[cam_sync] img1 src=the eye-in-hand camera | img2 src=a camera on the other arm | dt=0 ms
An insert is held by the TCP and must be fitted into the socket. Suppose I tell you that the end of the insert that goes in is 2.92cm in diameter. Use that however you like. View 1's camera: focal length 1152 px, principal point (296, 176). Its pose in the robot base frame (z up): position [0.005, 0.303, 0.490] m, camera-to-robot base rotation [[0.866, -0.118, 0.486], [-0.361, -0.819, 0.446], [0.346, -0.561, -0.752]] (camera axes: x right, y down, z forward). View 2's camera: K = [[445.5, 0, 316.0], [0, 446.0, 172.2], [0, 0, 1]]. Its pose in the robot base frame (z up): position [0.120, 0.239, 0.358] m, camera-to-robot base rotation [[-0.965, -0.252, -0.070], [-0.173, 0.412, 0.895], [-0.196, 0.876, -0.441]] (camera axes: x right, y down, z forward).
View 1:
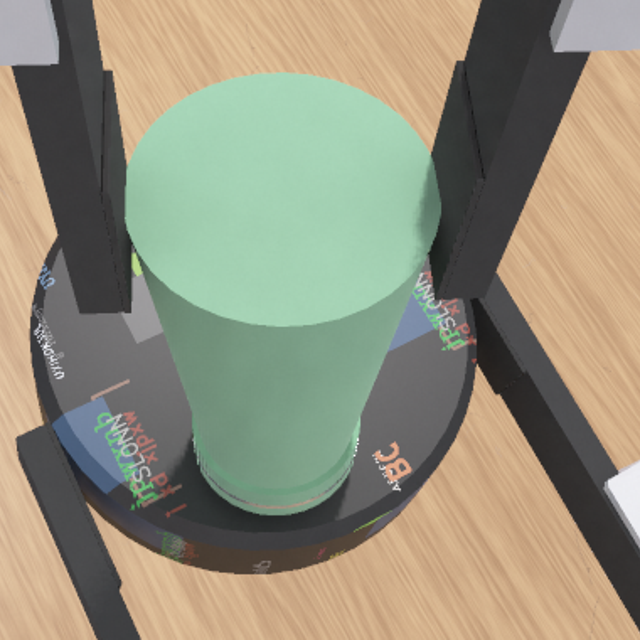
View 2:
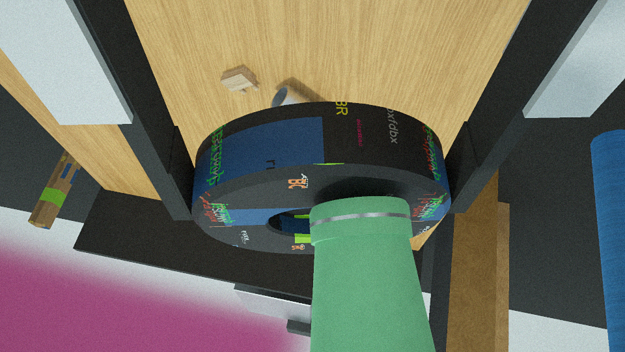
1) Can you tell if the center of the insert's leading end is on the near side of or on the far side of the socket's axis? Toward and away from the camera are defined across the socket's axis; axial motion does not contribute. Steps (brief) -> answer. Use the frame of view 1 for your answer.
View 1: tip at (275, 440), socket at (276, 313)
View 2: tip at (358, 206), socket at (312, 223)
Let g be the gap along the axis, d the offset away from view 1's camera, and s the offset to the right in view 1
s ≈ 6.8 mm
In view 1 it looks -21.8 mm out along the axis: 0.43 g + 0.9 d - 0.03 s = -21.8
In view 2 it looks -4.5 mm out along the axis: 0.95 g + 0.21 d - 0.22 s = -4.5
Solving: g = 2.4 mm, d = -25.1 mm
So: near side
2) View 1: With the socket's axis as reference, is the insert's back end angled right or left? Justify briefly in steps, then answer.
Tip at (275, 440)
50 mm back along its center line: (279, 289)
If it were straight, that would be at (315, 326)
The difference has a component of 45.0 px left
At about 6.94 px/mm, that's 45.0 / 6.94 = 6.5 mm
Its back end leans asin(6.5 / 50) = 7° that way, so its tip points right
So: left
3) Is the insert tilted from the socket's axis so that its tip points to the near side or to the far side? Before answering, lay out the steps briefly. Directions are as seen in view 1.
Tip at (275, 440)
50 mm back along its center line: (279, 289)
If it were straight, that would be at (315, 326)
The difference has a component of 26.8 px to the far side
At about 6.27 px/mm, that's 26.8 / 6.27 = 4.3 mm
Its back end leans asin(4.3 / 50) = 5° that way, so its tip points to the near side
So: near side
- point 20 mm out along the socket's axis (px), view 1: (289, 267)
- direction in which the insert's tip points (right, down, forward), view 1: [-0.03, 0.62, 0.79]
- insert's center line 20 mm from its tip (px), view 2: (364, 276)
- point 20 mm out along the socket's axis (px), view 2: (314, 283)
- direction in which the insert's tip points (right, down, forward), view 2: [-0.06, -0.96, 0.27]
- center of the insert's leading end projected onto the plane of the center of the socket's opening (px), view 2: (357, 199)
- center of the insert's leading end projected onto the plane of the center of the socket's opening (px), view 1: (274, 444)
